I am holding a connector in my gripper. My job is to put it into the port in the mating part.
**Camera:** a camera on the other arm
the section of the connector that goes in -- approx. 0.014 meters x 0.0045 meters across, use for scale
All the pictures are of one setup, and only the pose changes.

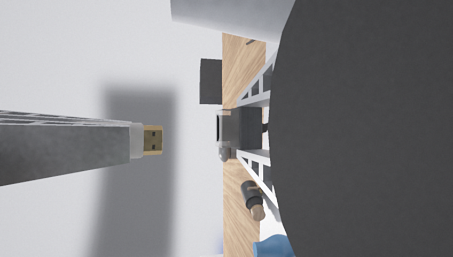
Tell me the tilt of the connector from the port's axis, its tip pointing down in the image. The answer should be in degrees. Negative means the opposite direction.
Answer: 0
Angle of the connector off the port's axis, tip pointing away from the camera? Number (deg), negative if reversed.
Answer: 11
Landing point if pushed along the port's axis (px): (218, 138)

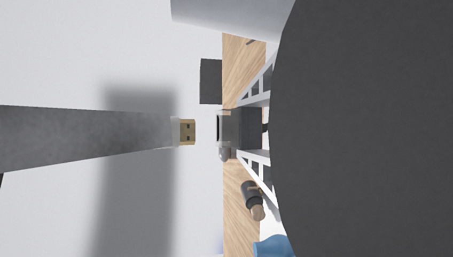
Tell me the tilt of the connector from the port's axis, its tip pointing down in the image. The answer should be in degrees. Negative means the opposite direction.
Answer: 0
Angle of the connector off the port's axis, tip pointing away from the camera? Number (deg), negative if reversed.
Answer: 6
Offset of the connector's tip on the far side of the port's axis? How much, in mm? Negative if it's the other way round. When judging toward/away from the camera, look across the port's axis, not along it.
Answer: 4.2
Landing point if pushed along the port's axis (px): (215, 131)
